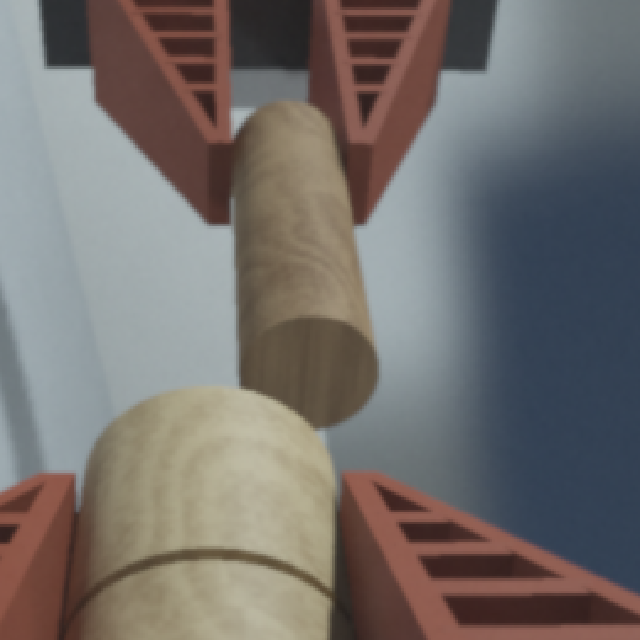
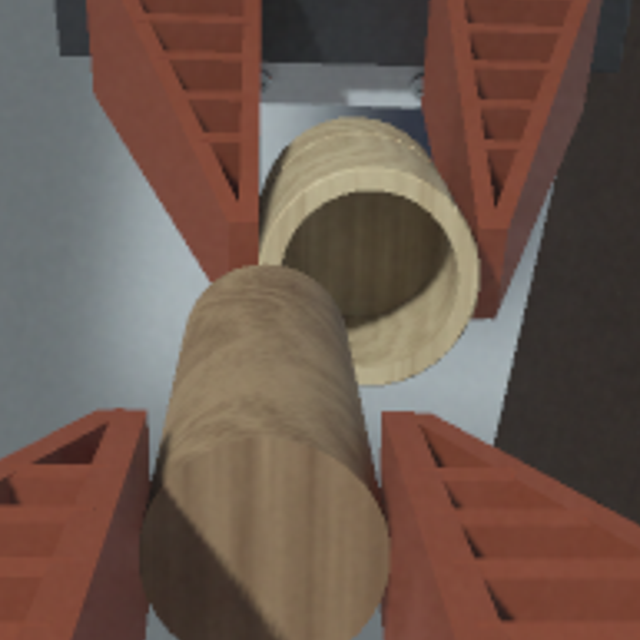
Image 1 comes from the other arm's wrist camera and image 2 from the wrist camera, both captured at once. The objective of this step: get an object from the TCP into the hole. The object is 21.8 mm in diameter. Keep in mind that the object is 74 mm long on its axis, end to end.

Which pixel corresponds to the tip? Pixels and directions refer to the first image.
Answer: (308, 376)
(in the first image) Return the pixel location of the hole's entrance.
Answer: (208, 489)
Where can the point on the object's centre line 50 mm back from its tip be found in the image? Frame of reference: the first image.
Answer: (291, 214)
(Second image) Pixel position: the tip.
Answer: (266, 346)
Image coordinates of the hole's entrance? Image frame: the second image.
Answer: (369, 281)
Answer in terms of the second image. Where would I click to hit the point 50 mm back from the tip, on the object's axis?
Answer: (265, 468)
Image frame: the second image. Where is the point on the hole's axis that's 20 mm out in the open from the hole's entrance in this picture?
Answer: (378, 318)
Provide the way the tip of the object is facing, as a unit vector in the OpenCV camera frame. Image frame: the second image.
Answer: [-0.06, -0.40, 0.92]
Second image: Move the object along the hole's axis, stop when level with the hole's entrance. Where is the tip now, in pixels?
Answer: (266, 289)
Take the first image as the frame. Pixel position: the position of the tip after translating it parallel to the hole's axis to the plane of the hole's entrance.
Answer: (323, 497)
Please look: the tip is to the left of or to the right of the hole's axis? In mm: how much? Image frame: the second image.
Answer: left, 15.6 mm
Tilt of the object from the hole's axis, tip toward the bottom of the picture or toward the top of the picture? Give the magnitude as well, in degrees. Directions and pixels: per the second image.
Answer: down, 3 degrees
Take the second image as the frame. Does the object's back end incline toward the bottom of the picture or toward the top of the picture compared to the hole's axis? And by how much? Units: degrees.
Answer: up, 3 degrees
